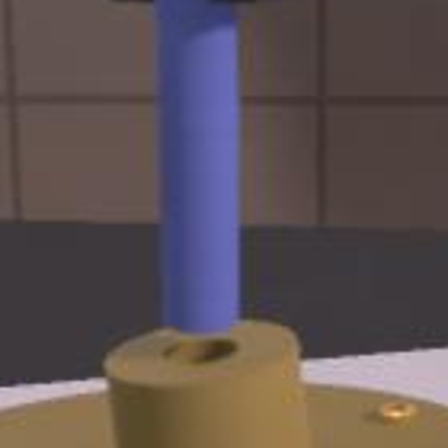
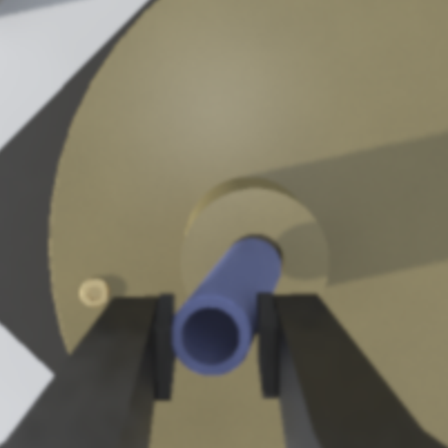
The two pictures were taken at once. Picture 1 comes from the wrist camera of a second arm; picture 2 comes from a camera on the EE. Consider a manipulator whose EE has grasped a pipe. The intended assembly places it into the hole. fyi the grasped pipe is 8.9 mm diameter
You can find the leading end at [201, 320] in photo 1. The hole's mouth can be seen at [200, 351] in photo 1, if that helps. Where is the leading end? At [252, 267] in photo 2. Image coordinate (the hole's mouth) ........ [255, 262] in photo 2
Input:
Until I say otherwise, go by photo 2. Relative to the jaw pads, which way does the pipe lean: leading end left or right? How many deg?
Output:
8° right
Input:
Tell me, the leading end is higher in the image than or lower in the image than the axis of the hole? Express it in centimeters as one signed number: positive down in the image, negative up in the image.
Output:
0.02
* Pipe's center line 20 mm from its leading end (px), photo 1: [198, 157]
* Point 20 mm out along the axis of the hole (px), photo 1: [179, 188]
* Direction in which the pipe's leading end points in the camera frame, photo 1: [0.07, 0.89, 0.44]
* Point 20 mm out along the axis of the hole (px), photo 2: [260, 284]
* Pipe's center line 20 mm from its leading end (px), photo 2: [237, 291]
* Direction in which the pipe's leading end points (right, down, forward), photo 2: [0.07, -0.10, 0.99]
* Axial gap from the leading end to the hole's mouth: 0.40 cm
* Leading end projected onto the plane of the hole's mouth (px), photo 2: [251, 264]
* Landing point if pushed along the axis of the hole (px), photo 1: [205, 351]
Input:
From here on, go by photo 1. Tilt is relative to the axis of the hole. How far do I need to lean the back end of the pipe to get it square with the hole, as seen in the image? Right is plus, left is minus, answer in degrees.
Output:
-6°
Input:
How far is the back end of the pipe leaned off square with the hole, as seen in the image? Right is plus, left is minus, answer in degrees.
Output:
6°
